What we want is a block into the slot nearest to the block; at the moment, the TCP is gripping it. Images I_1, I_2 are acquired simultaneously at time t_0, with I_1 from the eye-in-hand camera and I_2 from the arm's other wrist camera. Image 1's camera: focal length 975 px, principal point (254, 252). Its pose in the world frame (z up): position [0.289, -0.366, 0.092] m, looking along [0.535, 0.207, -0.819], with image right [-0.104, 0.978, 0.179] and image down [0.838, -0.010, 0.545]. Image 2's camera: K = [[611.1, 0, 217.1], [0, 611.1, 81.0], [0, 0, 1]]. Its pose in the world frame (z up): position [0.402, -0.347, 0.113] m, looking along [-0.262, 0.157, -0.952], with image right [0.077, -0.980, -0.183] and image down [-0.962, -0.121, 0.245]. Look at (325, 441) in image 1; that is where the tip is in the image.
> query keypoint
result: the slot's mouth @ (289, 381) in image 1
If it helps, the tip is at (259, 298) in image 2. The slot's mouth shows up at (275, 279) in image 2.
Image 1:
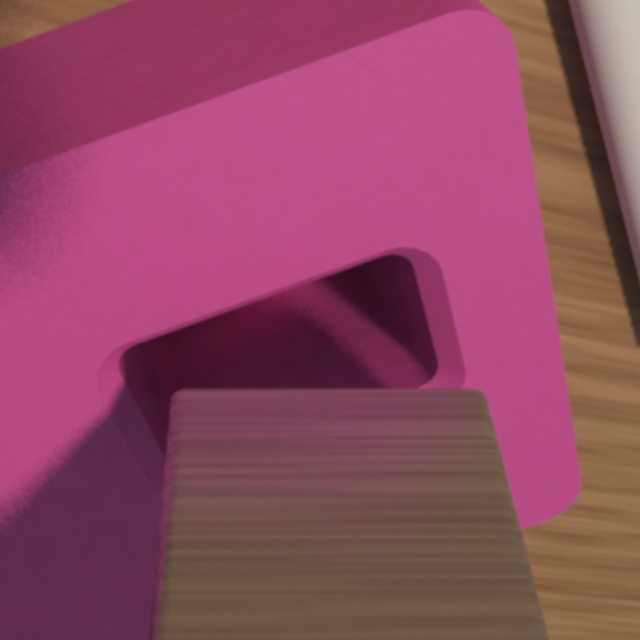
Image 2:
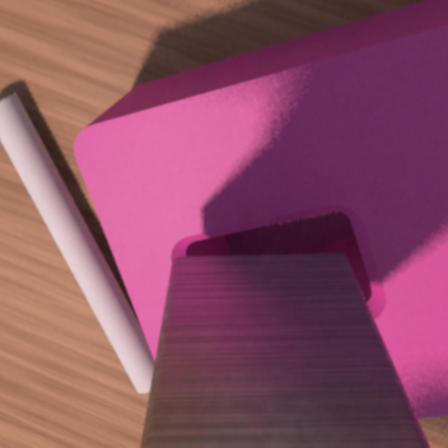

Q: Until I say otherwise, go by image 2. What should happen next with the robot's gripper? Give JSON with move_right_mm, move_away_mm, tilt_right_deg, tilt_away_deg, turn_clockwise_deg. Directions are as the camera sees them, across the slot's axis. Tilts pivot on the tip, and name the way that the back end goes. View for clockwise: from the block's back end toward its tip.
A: {"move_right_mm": 1.9, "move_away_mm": 0.8, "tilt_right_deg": -9, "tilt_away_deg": 6, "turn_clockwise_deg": -17}
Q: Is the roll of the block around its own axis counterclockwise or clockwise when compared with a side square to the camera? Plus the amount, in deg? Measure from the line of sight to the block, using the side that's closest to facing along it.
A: 5° clockwise
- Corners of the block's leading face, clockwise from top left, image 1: (182, 388), (474, 388), (454, 489), (189, 489)
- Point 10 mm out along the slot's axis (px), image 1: (314, 459)
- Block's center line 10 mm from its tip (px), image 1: (332, 539)
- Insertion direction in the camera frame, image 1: [-0.18, -0.55, 0.82]
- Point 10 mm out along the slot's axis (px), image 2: (269, 317)
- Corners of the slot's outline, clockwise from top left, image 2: (178, 250), (347, 213), (376, 309), (211, 338)
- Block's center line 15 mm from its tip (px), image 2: (267, 361)
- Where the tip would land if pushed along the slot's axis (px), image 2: (265, 272)
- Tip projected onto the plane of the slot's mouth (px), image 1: (306, 387)
